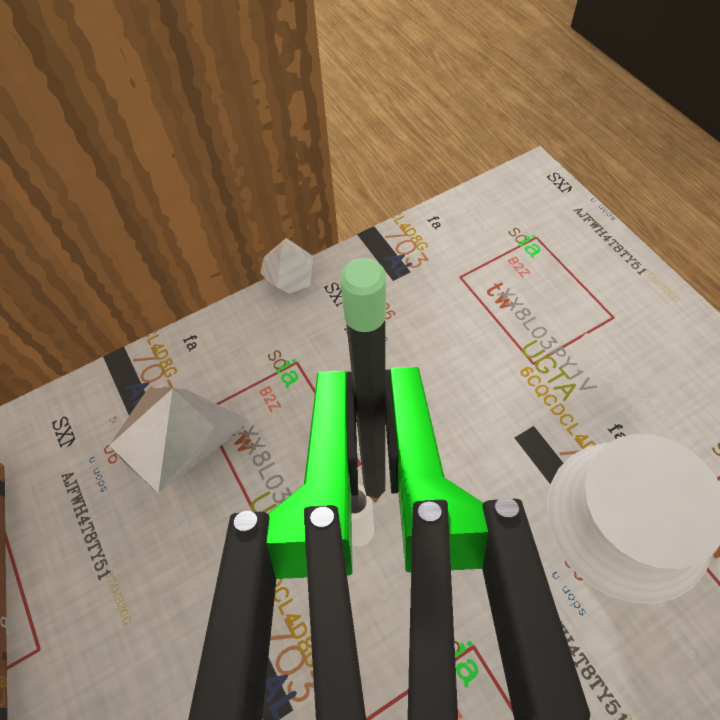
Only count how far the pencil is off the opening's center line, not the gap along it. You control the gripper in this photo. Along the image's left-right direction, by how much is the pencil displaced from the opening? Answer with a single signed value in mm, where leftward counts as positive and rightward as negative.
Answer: -8 mm

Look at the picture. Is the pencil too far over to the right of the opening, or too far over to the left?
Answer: right

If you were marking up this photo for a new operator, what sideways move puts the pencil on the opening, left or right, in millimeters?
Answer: Left, 8 mm

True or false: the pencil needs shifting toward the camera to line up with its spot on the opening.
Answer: False

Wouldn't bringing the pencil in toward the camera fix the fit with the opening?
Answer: No

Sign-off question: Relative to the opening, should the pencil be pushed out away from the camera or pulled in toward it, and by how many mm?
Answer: Out away from the camera, 3 mm
